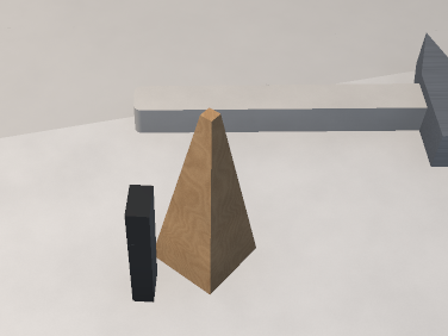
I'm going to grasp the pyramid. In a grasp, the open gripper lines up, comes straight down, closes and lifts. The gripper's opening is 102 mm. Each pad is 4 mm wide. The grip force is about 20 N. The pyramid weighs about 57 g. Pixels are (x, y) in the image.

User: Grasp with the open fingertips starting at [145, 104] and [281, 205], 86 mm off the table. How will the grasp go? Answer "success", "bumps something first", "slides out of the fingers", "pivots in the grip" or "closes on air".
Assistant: success
